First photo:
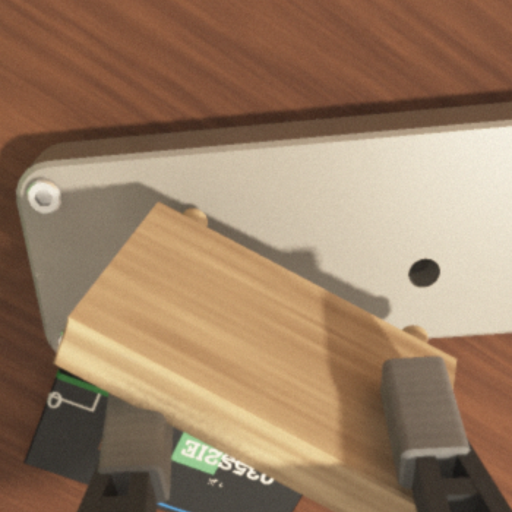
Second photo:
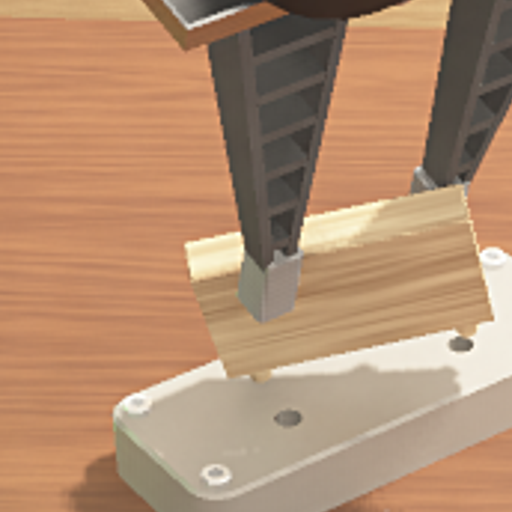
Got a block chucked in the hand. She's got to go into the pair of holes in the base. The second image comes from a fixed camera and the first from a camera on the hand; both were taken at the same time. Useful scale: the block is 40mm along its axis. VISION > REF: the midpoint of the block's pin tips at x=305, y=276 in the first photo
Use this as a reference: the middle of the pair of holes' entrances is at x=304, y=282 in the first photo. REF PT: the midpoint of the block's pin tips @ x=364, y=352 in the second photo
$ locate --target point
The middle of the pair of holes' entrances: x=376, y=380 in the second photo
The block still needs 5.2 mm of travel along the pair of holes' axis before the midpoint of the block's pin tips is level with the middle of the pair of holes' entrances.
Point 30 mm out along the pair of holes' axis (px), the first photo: x=322, y=363
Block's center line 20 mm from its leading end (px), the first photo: x=275, y=347
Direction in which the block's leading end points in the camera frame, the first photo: [0.32, -0.60, 0.73]
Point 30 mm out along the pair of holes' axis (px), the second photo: x=372, y=256
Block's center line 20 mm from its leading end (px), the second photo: x=346, y=293
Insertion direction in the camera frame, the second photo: [-0.06, 0.75, 0.66]
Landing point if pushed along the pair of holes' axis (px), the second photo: x=365, y=373
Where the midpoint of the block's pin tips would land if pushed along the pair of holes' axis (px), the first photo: x=302, y=265

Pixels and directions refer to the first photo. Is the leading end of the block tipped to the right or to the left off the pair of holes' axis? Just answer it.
Right

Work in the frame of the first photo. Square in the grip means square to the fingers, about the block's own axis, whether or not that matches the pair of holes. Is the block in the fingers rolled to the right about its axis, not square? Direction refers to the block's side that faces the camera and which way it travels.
Yes

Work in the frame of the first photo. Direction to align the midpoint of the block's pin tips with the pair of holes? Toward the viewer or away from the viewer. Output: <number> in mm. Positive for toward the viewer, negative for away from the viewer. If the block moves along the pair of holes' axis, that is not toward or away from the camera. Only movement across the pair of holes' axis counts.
-3.3

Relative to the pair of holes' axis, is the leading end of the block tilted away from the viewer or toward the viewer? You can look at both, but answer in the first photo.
Toward

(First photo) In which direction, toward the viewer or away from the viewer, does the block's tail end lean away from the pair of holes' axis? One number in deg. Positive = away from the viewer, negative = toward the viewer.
7

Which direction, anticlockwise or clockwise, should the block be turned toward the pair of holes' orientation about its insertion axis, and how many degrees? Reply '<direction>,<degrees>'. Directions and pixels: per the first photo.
anticlockwise,29
